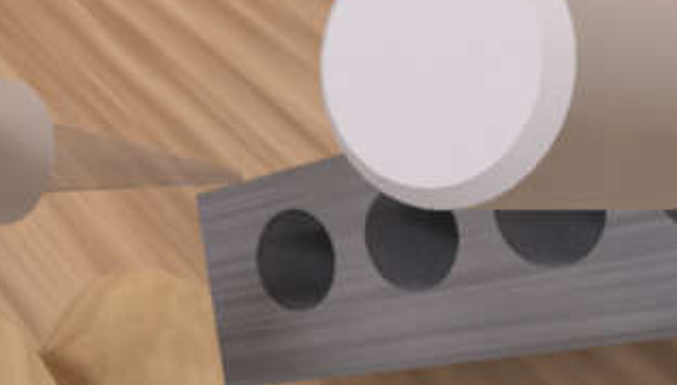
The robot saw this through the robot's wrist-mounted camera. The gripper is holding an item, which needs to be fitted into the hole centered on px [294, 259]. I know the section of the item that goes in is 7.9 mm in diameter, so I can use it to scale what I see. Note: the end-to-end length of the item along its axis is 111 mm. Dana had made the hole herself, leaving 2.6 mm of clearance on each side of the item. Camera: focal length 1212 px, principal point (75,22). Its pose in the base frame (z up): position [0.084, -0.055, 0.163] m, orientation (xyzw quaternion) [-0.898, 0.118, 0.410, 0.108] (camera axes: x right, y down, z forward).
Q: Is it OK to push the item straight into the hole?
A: Not yet. Swing the item's back end 3° toward the bottom of the picture and 4° to the far side, pivoting on its tip. Move the item 10.2 mm toward the bottom of the picture and 5.9 mm to the far side. Then slide it straight in.
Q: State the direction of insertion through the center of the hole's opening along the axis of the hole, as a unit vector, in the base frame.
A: [0.00, 0.00, -1.00]
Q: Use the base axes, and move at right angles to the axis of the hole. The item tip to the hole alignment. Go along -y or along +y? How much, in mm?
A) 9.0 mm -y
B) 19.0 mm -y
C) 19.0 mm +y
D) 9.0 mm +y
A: A
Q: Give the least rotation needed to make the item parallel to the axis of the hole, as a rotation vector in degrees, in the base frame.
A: [2, -4, 0]
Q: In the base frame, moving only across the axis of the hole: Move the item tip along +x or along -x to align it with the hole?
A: -x
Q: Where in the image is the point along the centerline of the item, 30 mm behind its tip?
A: (54,157)
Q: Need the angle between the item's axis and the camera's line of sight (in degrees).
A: 38°
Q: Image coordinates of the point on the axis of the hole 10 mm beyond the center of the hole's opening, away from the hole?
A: (242,262)
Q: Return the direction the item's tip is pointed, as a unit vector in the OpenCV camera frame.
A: [0.71, 0.15, 0.68]
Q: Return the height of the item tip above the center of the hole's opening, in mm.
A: 16.8 mm
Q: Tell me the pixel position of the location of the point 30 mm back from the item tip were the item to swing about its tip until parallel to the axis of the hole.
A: (40,172)
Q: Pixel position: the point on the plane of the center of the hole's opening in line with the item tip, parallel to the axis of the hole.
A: (327,179)
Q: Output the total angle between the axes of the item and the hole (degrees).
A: 5°
